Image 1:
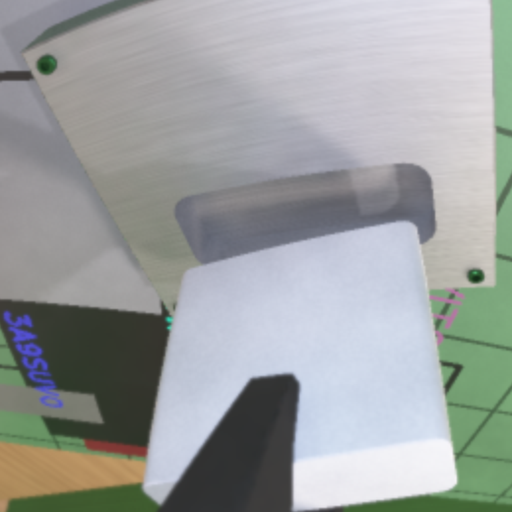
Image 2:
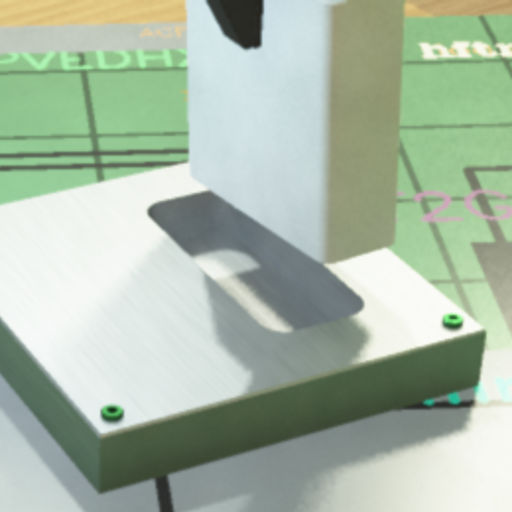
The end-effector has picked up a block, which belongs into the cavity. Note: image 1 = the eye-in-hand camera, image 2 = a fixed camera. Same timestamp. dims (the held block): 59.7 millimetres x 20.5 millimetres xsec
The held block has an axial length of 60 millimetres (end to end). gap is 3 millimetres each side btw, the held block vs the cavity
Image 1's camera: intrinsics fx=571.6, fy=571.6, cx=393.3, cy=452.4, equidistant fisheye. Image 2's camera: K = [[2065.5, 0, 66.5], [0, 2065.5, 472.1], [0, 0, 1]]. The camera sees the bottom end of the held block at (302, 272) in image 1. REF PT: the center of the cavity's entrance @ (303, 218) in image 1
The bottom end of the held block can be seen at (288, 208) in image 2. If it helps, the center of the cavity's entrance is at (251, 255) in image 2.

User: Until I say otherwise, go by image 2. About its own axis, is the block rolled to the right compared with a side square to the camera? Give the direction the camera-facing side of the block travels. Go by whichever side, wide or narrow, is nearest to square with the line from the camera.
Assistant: yes
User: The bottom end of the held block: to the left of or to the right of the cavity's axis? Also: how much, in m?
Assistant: right, 0.008 m
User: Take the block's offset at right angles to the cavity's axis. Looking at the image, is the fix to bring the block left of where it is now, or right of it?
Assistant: The fix is to bring it left.
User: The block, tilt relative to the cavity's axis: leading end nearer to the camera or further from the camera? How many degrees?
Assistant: nearer, 3.2°
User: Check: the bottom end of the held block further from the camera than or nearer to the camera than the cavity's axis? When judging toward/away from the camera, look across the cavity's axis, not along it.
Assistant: further
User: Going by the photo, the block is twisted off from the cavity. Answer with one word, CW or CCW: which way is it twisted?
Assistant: CCW
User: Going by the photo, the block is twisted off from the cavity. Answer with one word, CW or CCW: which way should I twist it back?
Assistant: CW
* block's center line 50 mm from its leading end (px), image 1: (297, 444)
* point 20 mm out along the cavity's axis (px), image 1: (294, 272)
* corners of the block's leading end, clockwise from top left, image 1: (178, 271), (414, 217), (426, 279), (210, 322)
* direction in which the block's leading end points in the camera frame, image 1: [-0.07, -0.87, 0.49]
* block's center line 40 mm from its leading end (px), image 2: (290, 43)
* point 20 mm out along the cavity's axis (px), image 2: (256, 179)
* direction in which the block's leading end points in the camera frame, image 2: [0.05, 0.84, 0.54]
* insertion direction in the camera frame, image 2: [0.00, 0.81, 0.59]
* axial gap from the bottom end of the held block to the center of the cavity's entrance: 0.011 m
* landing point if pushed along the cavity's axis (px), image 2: (285, 249)
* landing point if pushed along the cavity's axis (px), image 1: (307, 243)
